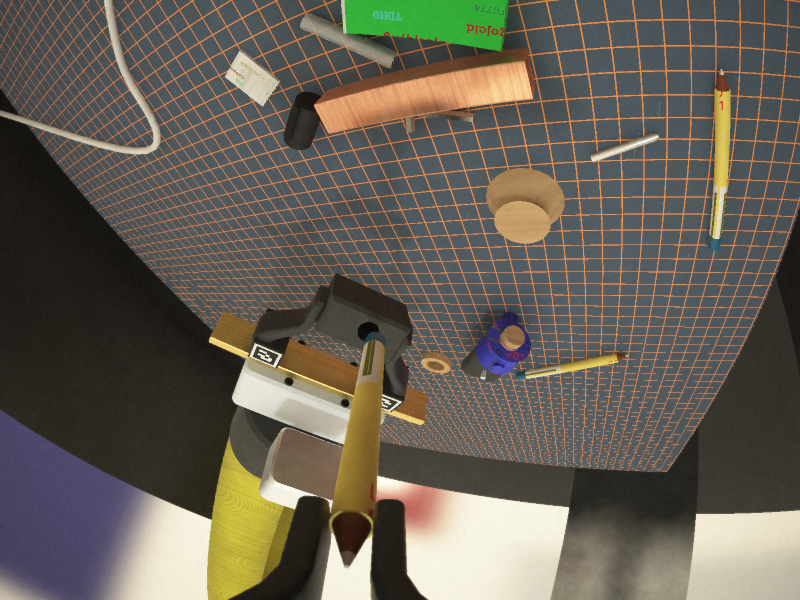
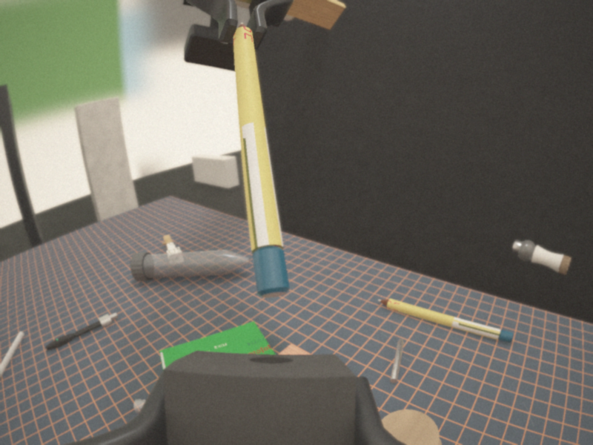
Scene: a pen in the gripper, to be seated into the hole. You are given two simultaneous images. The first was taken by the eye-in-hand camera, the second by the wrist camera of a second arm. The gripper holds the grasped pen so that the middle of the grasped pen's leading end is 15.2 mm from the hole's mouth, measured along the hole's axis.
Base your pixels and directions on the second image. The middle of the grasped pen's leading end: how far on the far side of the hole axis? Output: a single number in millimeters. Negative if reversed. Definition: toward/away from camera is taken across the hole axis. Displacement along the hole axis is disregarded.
4.9
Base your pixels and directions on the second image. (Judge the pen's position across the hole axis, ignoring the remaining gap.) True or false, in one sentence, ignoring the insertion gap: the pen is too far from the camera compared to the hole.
True, it is too far from the camera.
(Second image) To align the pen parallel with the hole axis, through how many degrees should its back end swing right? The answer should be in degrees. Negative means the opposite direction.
8.8
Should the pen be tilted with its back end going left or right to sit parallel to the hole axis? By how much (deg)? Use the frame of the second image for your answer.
8.8 degrees right
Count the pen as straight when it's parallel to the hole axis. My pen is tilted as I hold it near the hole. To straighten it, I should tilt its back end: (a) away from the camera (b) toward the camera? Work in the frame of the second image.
b
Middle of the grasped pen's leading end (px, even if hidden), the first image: (375,340)
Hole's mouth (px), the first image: (368,332)
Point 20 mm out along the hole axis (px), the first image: (369,355)
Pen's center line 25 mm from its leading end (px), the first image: (372,362)
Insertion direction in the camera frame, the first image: [-0.09, -0.41, 0.91]
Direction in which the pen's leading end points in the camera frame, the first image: [-0.01, -0.22, 0.98]
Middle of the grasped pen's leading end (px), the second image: (274,295)
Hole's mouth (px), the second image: (271,359)
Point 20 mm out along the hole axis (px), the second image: (272,273)
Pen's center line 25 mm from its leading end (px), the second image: (261,204)
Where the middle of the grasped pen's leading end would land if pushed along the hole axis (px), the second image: (273,355)
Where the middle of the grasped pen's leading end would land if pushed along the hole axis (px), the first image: (374,323)
